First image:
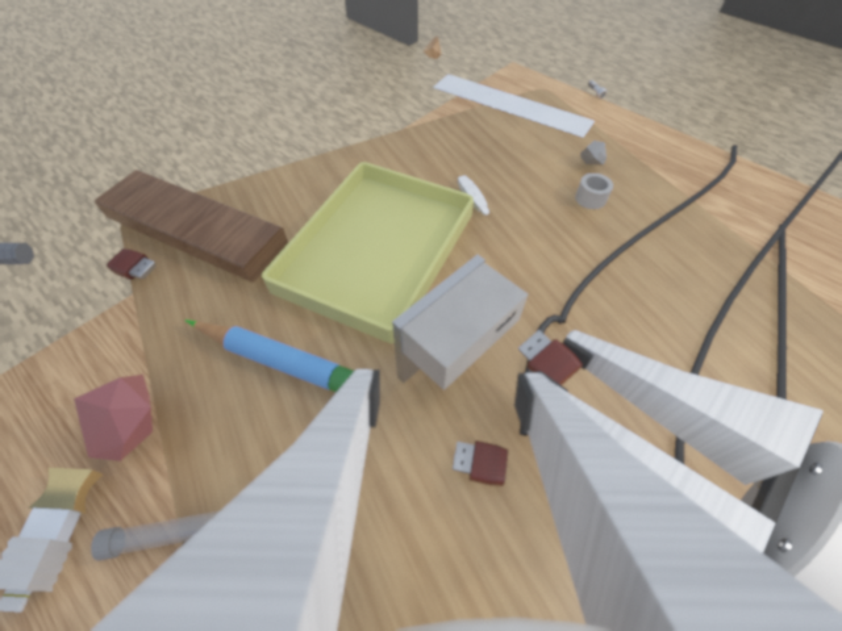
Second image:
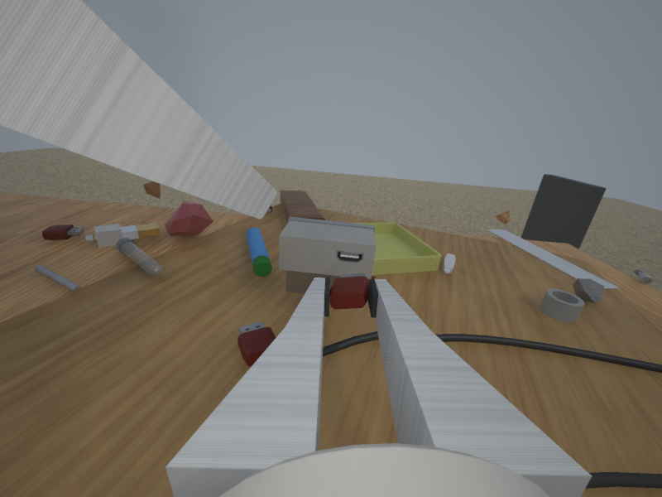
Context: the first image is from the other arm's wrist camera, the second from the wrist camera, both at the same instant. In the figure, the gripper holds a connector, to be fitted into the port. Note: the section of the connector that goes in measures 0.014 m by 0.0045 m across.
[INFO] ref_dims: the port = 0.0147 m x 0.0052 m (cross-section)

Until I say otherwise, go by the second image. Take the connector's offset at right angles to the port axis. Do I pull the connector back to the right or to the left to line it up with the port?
left
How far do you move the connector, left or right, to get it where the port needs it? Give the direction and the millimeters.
2.9 mm left
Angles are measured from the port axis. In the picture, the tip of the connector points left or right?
right
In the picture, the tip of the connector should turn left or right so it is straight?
left
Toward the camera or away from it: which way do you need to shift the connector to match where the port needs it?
Toward
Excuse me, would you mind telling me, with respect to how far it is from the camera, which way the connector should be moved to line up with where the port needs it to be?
Nearer the camera
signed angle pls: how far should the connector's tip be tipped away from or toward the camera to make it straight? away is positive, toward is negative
-3°
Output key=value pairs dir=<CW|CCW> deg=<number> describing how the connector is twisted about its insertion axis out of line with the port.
dir=CCW deg=16
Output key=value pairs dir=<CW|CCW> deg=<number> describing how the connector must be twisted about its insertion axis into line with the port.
dir=CW deg=16
